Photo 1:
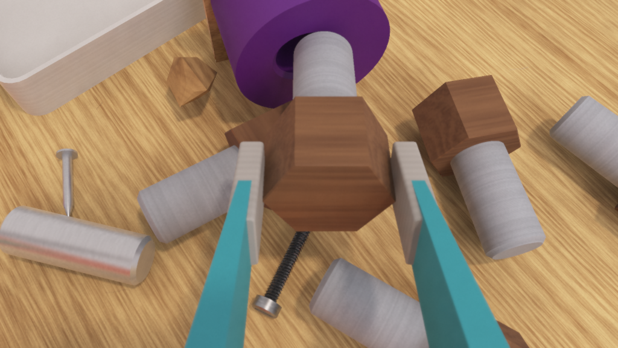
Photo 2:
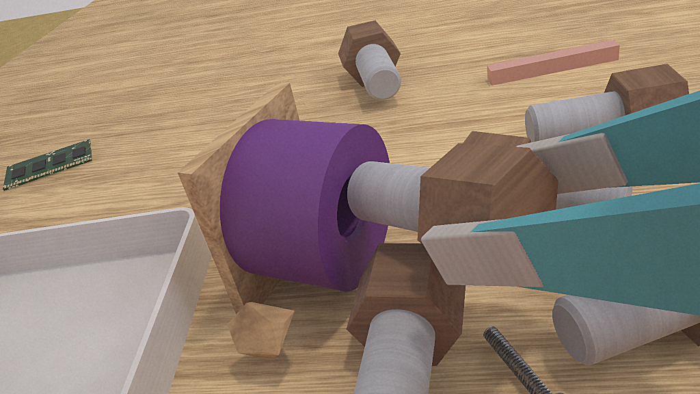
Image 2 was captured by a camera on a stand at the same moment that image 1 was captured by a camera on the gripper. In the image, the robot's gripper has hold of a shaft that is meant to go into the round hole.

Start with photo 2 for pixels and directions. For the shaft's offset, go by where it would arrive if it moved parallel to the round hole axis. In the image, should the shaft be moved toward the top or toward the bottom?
Bottom

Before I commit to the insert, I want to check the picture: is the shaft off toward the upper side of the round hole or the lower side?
It's off toward the upper side in the picture.

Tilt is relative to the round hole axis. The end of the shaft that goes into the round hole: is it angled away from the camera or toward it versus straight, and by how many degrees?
Away from the camera, 21.7°

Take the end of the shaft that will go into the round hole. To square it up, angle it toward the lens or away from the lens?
Toward the lens

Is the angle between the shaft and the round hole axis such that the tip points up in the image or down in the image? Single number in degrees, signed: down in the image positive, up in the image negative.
-2.3

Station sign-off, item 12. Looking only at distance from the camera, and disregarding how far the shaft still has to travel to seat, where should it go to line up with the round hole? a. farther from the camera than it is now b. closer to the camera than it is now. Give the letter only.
b

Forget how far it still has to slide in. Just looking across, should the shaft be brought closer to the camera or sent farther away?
closer

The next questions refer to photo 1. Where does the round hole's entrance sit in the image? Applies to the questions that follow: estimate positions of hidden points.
[304, 57]

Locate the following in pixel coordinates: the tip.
[322, 53]

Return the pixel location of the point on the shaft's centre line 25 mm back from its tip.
[324, 95]

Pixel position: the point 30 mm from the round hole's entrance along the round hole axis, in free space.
[329, 115]

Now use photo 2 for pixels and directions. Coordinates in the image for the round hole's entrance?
[353, 208]

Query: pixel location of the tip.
[366, 190]

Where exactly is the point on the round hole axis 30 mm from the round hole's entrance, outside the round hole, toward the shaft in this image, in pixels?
[424, 217]

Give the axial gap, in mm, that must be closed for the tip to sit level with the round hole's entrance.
3.8 mm

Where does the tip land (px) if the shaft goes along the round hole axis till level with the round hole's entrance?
[357, 189]

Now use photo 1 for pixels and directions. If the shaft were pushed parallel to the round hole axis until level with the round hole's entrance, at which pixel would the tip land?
[319, 46]

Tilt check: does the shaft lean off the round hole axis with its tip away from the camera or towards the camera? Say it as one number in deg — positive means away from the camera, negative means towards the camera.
+17.2

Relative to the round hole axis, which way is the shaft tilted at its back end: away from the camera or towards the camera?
towards

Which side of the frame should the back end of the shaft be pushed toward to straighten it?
Right

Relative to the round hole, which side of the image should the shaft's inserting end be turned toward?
Left
